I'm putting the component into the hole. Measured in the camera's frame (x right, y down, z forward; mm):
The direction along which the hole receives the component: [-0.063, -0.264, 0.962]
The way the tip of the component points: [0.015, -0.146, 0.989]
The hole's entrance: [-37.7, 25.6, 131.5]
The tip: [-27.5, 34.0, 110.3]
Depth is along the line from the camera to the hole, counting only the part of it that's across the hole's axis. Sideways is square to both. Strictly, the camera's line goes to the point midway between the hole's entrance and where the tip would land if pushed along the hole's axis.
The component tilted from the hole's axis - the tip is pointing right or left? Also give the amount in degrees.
Right, 7°
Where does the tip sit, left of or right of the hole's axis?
Right
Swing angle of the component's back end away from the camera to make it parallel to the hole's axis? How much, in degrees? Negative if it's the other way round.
5
